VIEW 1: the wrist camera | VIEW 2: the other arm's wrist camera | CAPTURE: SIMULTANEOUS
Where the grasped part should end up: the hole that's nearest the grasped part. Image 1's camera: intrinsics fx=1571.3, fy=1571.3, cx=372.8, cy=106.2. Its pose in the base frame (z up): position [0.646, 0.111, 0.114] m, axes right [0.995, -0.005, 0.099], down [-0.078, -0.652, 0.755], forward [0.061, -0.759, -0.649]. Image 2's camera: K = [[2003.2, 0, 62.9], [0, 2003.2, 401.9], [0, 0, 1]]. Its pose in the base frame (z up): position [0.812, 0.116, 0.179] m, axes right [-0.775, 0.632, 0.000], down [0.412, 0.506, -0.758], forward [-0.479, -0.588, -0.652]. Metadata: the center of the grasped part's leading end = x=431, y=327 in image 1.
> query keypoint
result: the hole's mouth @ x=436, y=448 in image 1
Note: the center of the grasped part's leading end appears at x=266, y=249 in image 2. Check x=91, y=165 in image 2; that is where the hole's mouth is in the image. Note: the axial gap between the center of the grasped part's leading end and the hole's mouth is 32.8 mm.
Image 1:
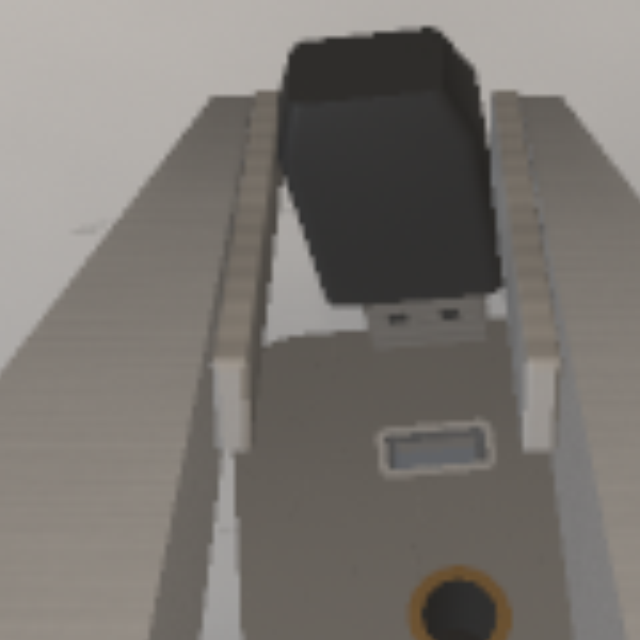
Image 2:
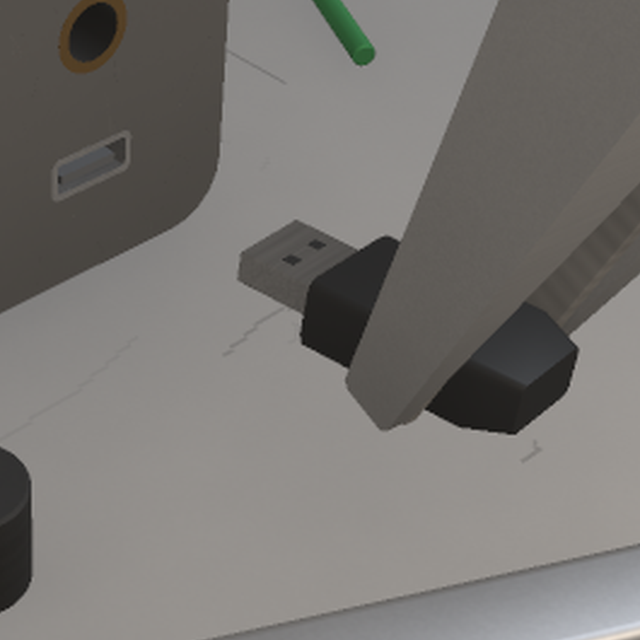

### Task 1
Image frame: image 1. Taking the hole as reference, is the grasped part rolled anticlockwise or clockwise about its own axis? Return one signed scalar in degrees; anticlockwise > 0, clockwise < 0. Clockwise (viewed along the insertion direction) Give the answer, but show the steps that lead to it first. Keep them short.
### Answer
Across its tip, its midline runs from x=374, y=332 to x=488, y=322
Matched to the hole, that would run from x=374, y=337 to x=487, y=317
So it's rolled about 6° clockwise
Answer: -6

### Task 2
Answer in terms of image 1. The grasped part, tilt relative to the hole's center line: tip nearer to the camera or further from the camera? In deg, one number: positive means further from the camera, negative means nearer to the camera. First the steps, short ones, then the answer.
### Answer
If it were straight, the grasped part would be seen about 33° from end-on
It's seen about 33° from end-on
Its tail end leans 33 - 33 = 0°
Answer: 0

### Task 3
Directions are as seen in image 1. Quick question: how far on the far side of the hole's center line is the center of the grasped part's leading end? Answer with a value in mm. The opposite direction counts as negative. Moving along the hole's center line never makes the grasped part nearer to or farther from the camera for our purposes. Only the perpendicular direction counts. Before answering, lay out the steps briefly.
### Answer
Image 1: tip at x=431, y=327, hole at x=436, y=448
Image 2: tip at x=266, y=249, hole at x=91, y=165
Let g be the gap along the axis, d the offset away from image 1's camera, and s the offset to the right in image 1
s ≈ -1.2 mm
In image 1 it looks 12.3 mm out along the axis: 0.48 g + 0.88 d + 0.01 s = 12.3
In image 2 it looks 24.6 mm out along the axis: 0.77 g + 0.38 d - 0.51 s = 24.6
Solving: g = 33.2 mm, d = -4.1 mm
Answer: -4.1

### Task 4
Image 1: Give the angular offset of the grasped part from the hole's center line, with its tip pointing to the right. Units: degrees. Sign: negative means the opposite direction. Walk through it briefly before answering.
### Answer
Tip at x=431, y=327
30 mm back along its center line: x=386, y=150
If it were straight, that would be at x=439, y=145
The difference has a component of 52.3 px to the left
At about 11.09 px/mm, that's 52.3 / 11.09 = 4.7 mm
Its tail end leans asin(4.7 / 30) = 9° that way, so its tip points to the right
Answer: 9
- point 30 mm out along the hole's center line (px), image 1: x=443, y=312
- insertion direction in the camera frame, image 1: [0.00, 0.65, 0.76]
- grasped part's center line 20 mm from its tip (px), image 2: x=395, y=314
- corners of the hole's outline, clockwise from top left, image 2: x=57, y=167, x=125, y=136, x=124, y=164, x=57, y=195
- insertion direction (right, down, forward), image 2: [-0.63, -0.51, 0.59]
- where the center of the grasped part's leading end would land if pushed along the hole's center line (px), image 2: x=102, y=139
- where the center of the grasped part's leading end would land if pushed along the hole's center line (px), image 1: x=424, y=476
